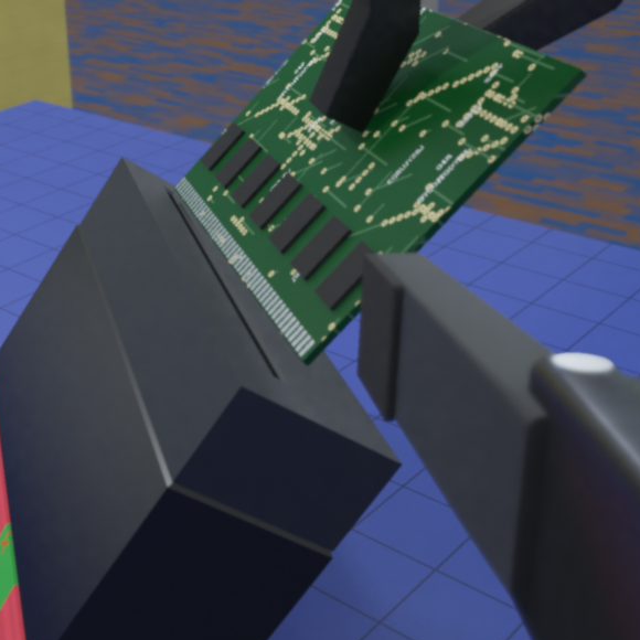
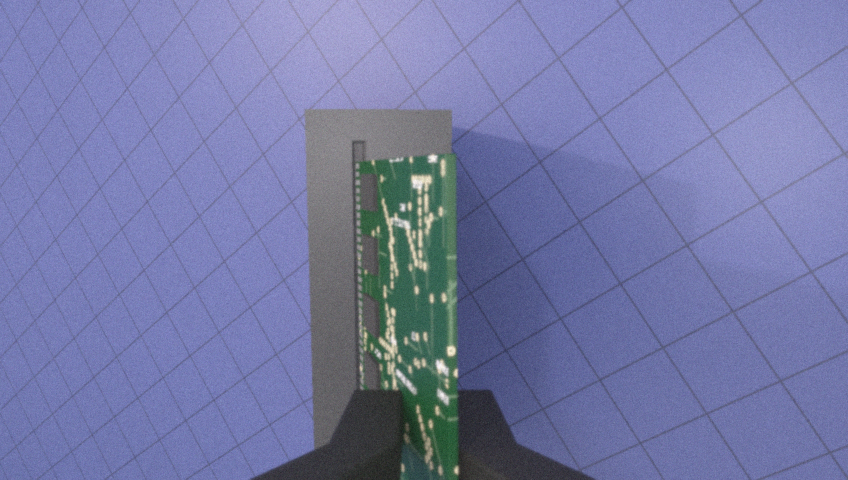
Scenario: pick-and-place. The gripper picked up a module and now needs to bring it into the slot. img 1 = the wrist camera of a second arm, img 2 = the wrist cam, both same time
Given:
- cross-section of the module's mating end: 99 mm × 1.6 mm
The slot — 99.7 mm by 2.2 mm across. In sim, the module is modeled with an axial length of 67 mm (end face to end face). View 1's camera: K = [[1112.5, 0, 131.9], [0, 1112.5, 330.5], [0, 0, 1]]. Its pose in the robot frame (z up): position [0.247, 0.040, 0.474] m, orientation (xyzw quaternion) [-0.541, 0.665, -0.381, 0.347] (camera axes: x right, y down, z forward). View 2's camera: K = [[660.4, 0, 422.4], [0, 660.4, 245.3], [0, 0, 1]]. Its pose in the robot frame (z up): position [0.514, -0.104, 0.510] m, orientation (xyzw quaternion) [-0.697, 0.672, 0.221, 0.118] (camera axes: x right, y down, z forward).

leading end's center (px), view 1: (228, 261)
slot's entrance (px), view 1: (215, 267)
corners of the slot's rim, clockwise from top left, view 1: (167, 190), (174, 194), (281, 375), (272, 370)
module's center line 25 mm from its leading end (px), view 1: (308, 174)
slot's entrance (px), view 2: (362, 337)
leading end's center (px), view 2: (362, 357)
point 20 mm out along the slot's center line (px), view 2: (365, 362)
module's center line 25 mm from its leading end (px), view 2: (387, 387)
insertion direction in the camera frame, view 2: [-0.13, -0.15, 0.98]
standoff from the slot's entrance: 3.7 mm
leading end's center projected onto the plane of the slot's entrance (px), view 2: (362, 352)
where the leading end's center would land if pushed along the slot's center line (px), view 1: (219, 275)
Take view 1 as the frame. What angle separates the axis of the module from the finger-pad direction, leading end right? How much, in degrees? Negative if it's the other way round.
-17
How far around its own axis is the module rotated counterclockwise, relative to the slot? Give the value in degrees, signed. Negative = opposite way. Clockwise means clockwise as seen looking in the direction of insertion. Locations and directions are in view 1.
0
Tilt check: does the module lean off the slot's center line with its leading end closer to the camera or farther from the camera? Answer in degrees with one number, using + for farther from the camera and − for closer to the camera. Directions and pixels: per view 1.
-7
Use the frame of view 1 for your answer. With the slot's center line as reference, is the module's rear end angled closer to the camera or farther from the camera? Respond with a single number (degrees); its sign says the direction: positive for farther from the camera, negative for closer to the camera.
7
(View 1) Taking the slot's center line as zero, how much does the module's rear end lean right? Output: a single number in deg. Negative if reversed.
8
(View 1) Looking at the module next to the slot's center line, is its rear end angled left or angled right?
right
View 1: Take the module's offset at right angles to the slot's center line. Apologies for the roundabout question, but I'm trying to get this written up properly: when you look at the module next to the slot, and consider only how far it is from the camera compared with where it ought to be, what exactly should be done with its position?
Move it farther from the camera
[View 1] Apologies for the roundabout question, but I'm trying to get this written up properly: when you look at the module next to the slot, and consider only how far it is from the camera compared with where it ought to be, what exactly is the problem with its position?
It's too close to the camera
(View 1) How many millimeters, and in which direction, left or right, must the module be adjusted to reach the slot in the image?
1.7 mm, left
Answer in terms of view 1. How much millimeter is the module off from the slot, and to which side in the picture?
1.7 mm to the right
